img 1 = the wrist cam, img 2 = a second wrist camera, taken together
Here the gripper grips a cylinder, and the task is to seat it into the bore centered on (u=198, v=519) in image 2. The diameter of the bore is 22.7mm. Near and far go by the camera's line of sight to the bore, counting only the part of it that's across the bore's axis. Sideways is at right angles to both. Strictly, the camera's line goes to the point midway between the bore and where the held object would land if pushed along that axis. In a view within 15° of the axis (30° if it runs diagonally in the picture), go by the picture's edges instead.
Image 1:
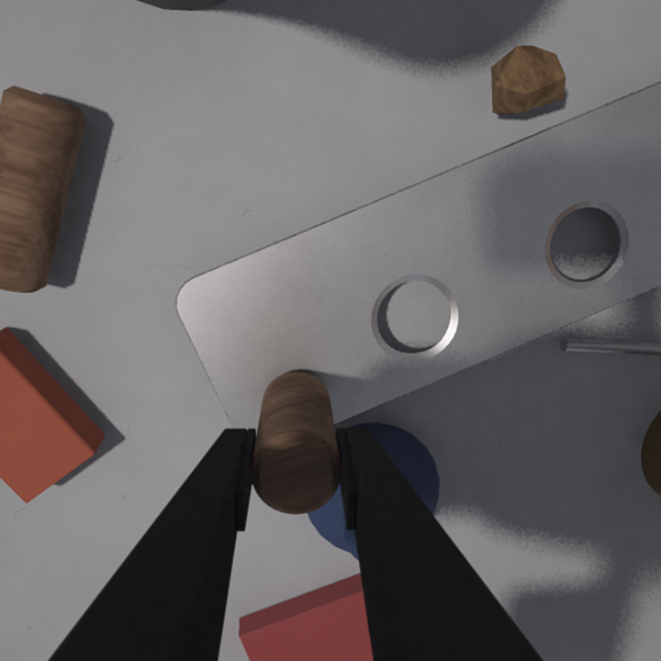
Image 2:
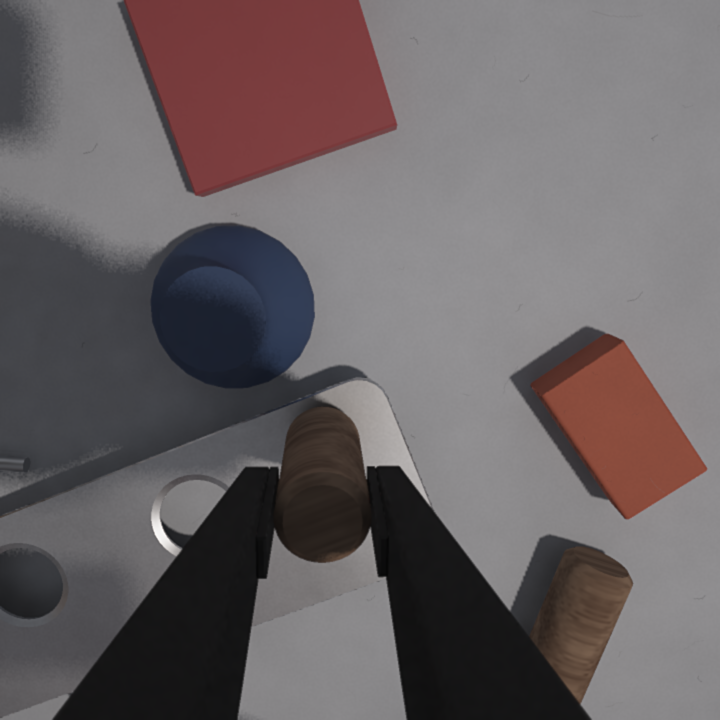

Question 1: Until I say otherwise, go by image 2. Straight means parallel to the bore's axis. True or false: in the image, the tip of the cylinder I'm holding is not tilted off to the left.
False
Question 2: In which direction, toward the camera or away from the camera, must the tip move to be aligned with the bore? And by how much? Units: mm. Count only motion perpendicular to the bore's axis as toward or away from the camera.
Away, 37 mm
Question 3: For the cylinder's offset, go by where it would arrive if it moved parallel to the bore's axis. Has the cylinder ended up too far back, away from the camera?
No
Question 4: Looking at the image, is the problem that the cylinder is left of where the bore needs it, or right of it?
It's right of it.
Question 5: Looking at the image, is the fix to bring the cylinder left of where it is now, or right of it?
The fix is to bring it left.
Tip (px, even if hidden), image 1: (296, 402)
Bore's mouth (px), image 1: (415, 318)
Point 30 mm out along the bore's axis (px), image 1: (445, 344)
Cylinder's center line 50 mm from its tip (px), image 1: (296, 475)
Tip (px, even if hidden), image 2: (322, 439)
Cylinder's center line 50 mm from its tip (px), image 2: (322, 520)
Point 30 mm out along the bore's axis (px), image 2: (166, 570)
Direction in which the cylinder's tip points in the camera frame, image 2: [-0.05, -0.21, 0.98]
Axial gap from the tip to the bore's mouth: 2 mm
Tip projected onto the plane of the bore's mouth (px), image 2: (323, 438)
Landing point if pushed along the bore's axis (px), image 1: (295, 400)
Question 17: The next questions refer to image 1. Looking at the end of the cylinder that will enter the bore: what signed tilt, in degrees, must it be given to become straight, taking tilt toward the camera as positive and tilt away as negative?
3°
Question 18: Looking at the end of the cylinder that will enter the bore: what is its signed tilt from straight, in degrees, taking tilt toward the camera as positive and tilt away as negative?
-3°
